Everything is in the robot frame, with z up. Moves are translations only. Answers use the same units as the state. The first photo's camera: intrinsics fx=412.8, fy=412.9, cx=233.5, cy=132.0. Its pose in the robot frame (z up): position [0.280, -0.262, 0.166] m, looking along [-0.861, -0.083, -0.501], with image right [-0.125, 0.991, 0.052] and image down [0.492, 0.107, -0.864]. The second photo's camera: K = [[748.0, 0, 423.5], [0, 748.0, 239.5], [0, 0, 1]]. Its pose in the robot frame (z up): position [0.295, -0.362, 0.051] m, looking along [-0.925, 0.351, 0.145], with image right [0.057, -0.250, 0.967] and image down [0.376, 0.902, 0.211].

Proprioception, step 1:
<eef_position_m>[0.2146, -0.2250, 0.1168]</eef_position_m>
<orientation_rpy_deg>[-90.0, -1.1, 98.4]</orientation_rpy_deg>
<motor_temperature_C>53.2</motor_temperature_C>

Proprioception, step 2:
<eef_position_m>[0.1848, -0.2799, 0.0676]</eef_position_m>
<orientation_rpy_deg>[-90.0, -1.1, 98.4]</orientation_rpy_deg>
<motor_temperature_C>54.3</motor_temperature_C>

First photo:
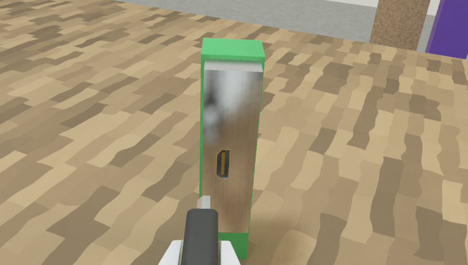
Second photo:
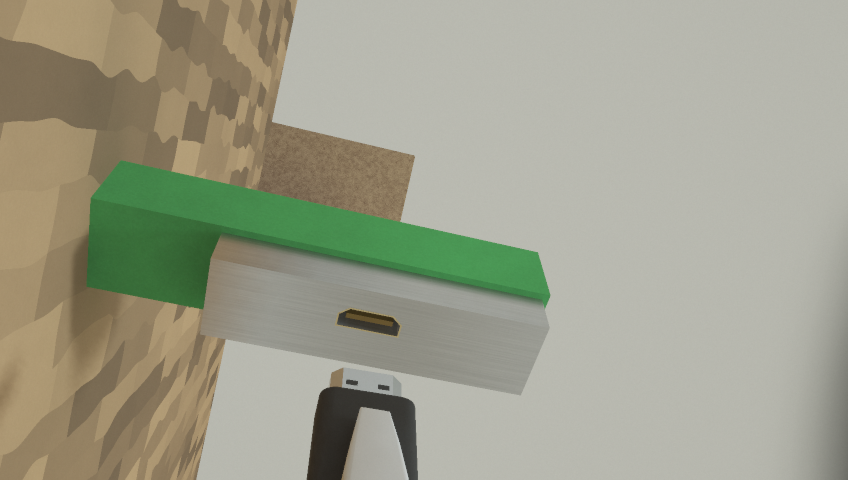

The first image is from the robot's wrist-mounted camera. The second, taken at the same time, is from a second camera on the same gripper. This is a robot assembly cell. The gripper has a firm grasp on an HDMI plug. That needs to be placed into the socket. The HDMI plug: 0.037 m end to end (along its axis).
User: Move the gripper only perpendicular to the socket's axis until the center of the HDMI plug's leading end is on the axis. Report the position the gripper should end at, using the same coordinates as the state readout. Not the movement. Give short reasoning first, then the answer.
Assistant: Now at [0.1848, -0.2799, 0.0676]
Move by [-0.0010, 0.0066, 0.0009]
x: 0.1848 - 0.0010 = 0.1838
y: -0.2799 + 0.0066 = -0.2733
z: 0.0676 + 0.0009 = 0.0685
=> [0.1838, -0.2733, 0.0685]

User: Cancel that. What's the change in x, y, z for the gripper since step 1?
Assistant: [-0.0298, -0.0549, -0.0492]

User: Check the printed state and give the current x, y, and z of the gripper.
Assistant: [0.1848, -0.2799, 0.0676]
